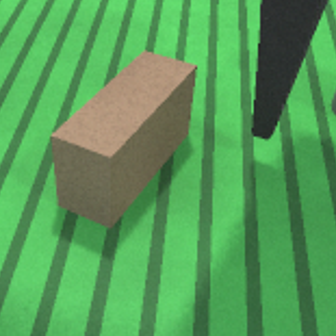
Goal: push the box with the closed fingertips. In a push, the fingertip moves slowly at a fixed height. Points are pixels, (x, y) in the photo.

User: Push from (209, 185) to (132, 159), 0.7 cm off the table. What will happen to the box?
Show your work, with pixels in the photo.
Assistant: In the photo, it goes mostly left.
The center of mass is at (128, 134). Projected to the push's height, it's at (127, 157).
The push's line passes through the center of mass.
Pushing left, through the center of mass, slides it with almost no turn.
Answer: It slides along with almost no turn.
